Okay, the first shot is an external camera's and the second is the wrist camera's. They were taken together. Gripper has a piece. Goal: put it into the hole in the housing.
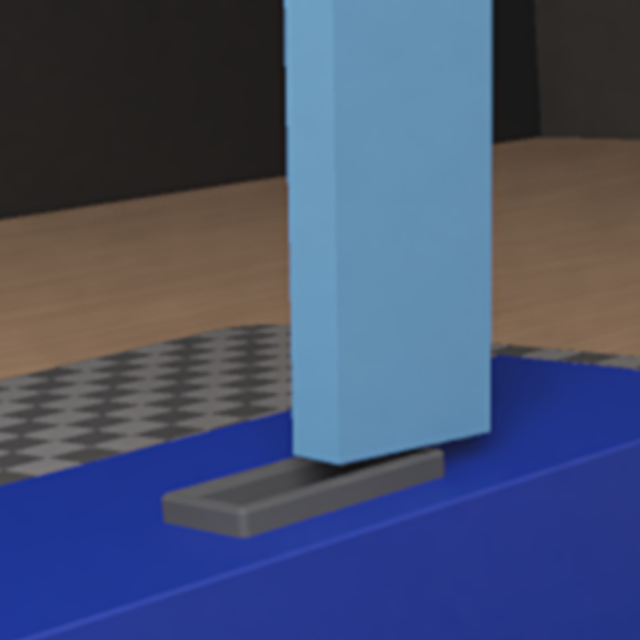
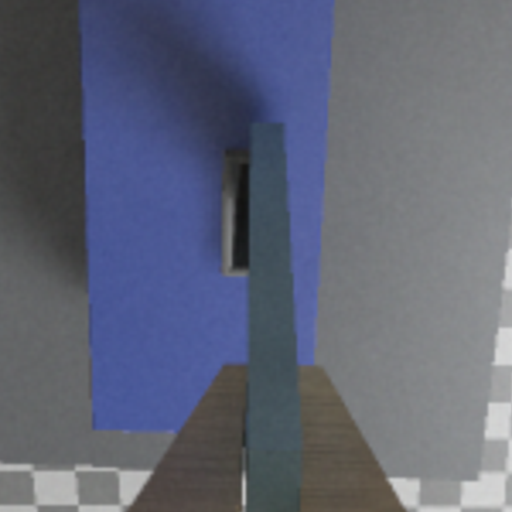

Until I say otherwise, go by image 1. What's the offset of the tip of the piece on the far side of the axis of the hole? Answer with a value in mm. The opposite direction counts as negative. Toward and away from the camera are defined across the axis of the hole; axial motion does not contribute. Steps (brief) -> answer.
Image 1: tip at (394, 444), hole at (305, 471)
Image 2: tip at (266, 175), hole at (252, 218)
Let g be the gap along the axis, d the offset away from image 1's camera, and s the offset to the right in image 1
s ≈ 8.6 mm
In image 1 it looks 1.9 mm out along the axis: 0.97 g + 0.23 d = 1.9
In image 2 it looks 2.0 mm across the axis (right is positive): -0.75 d + 0.66 s = 2.0
Solving: g = 0.8 mm, d = 4.9 mm
=> +4.9
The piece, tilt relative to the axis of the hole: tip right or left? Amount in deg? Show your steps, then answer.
Tip at (394, 444)
30 mm back along its center line: (391, 128)
If it were straight, that would be at (372, 129)
The difference has a component of 20.0 px right
At about 10.76 px/mm, that's 20.0 / 10.76 = 1.9 mm
Its tail end leans asin(1.9 / 30) = 4° that way, so its tip points left
=> 4 deg left
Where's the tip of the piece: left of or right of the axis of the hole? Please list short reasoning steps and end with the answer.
Tip at (394, 444), hole at (305, 471)
Gap along the axis ≈ 0.8 mm
Pushed straight in, it lands at (395, 452)
Its miss has a component of 90.4 px right
Scale that way ≈ 10.52 px/mm
Offset = 90.4 / 10.52 = 8.6 mm
=> right
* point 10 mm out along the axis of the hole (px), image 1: (297, 366)
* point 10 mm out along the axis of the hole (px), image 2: (250, 246)
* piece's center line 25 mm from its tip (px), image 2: (267, 238)
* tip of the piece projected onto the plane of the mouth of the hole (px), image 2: (266, 173)
